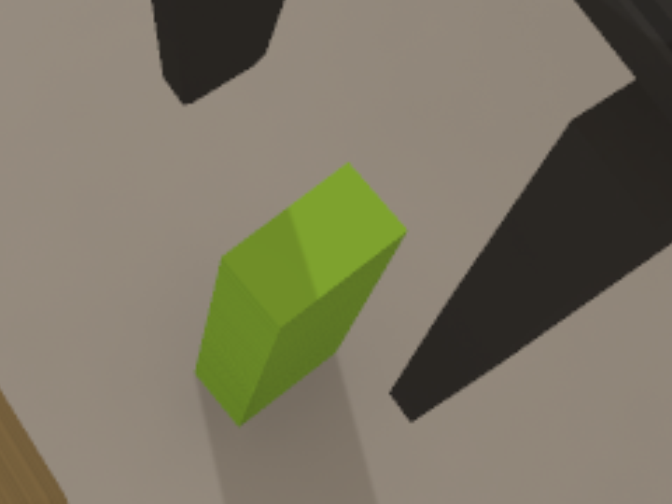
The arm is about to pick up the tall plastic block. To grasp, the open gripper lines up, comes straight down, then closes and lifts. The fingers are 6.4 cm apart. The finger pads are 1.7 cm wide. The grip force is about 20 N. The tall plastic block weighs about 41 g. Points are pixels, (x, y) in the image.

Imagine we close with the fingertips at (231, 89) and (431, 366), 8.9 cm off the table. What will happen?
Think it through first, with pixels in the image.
Way in: clear.
Between the pads: nothing. They close 0.6 cm short of it.
Answer: The fingers miss it, and close on air.
